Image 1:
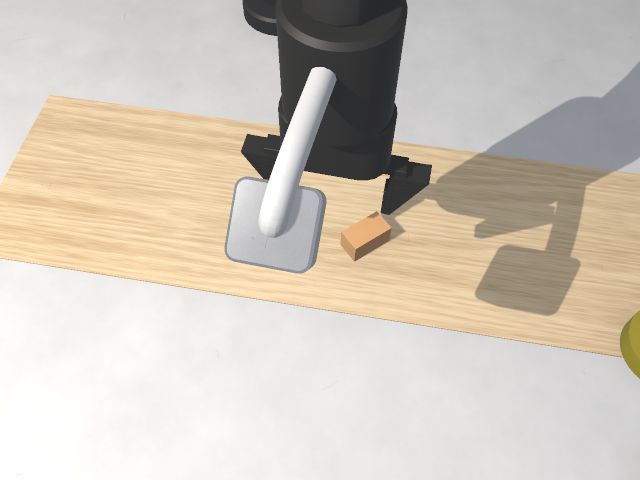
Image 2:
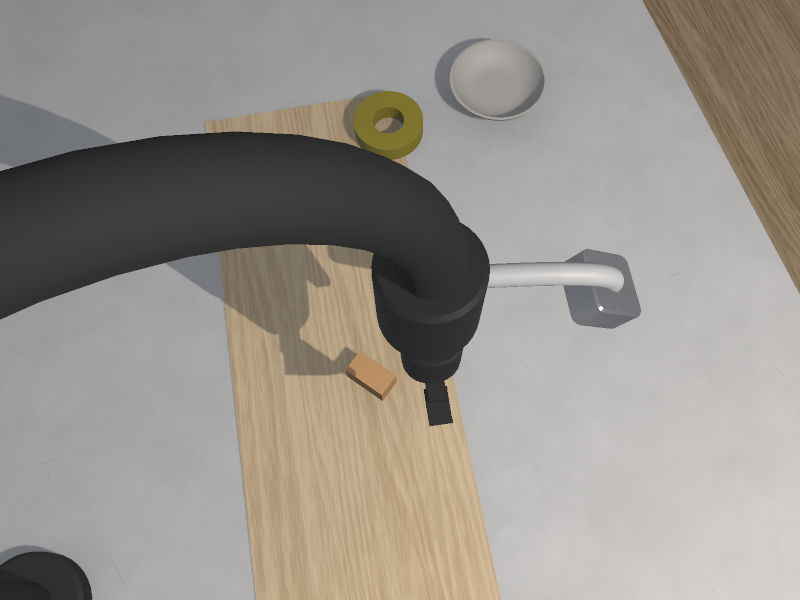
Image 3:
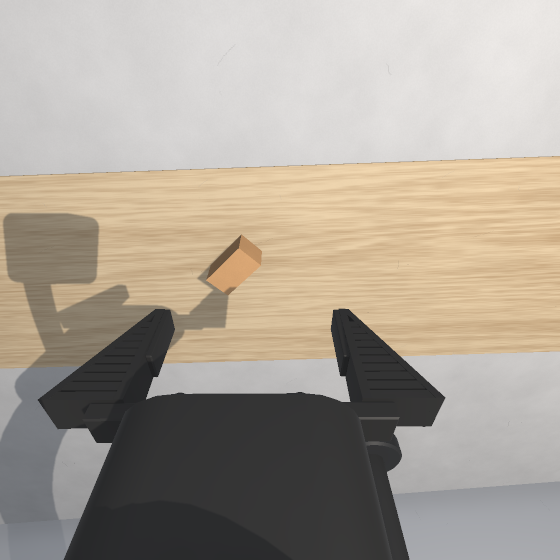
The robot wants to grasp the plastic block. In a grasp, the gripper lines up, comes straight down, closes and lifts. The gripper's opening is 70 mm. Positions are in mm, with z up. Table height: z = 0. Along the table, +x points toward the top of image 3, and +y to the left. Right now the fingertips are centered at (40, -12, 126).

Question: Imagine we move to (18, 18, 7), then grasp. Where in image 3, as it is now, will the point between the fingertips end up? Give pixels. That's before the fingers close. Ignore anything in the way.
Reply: (224, 237)

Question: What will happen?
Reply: A finger catches its edge, and pushes it aside.

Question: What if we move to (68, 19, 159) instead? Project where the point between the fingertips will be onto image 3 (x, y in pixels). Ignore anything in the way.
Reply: (142, 324)

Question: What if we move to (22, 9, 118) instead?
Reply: (213, 335)
